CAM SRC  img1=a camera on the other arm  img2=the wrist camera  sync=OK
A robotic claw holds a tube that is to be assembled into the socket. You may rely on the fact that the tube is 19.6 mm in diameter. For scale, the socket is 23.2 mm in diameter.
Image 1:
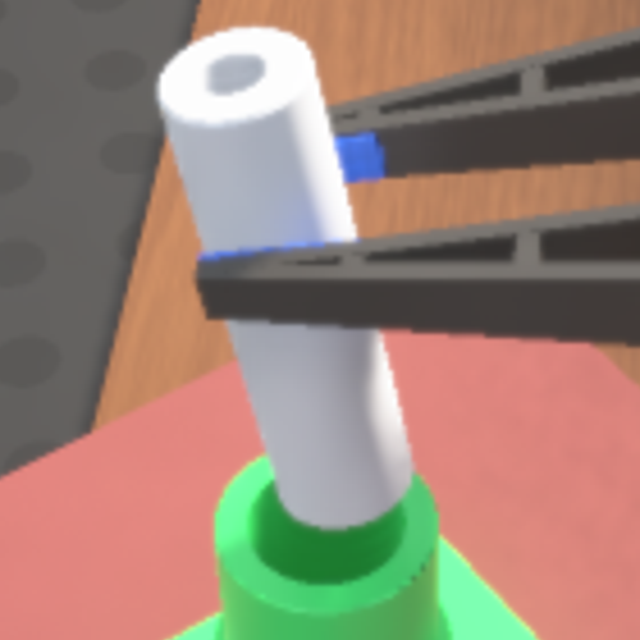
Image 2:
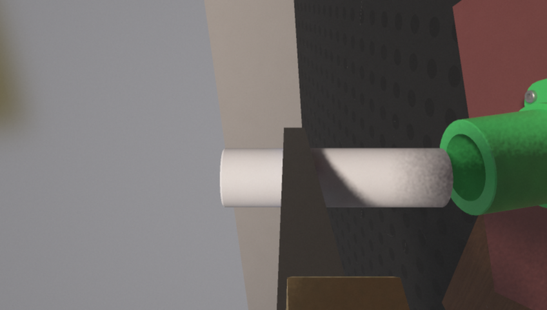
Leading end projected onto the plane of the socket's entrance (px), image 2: (469, 173)
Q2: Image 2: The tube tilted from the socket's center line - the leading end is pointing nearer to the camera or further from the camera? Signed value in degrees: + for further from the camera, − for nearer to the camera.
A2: -5
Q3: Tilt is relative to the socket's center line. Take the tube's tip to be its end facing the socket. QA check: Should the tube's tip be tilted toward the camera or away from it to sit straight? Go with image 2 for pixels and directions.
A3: The tip should be tilted 5° away from the camera.
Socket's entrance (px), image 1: (326, 522)
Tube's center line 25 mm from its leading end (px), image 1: (310, 349)
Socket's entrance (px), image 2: (464, 167)
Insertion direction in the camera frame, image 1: [0.03, 0.71, 0.70]
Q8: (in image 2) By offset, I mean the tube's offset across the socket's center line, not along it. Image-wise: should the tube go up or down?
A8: Up
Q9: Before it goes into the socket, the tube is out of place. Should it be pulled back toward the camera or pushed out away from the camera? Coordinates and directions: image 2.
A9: Pushed out
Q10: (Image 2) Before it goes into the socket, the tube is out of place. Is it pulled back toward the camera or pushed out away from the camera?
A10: Pulled back
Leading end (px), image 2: (440, 177)
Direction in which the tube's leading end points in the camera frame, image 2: [1.00, 0.00, 0.00]
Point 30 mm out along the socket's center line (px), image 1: (318, 381)
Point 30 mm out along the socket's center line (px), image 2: (379, 180)
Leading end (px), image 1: (345, 476)
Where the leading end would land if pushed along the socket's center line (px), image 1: (347, 523)
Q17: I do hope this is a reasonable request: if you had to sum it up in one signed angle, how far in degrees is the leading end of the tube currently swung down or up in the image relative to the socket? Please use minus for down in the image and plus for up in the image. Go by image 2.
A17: -9°
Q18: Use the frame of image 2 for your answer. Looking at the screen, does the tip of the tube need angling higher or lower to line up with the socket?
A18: Higher
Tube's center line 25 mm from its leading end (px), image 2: (364, 177)
